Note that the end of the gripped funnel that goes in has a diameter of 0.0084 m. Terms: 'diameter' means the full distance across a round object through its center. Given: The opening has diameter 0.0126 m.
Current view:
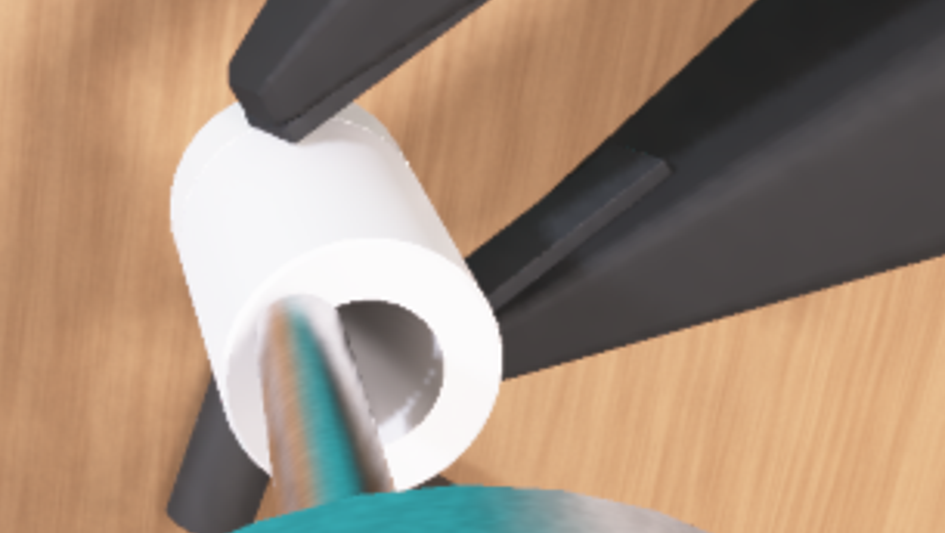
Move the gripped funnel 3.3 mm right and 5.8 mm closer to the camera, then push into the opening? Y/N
No. That move goes the wrong way. Tilt the gripped funnel's tail end 4° right, pivoting on its leading end. Shift the gripped funnel 3.3 mm right and 5.8 mm farther from the camera. Then push it straight in.
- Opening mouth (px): (364, 376)
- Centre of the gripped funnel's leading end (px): (300, 335)
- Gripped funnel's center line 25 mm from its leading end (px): (336, 501)
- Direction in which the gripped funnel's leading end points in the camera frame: [-0.18, -0.56, 0.81]
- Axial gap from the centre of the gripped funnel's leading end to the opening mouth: 1.4 mm
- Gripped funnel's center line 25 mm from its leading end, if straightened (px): (361, 496)
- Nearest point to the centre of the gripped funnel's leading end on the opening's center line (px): (367, 384)
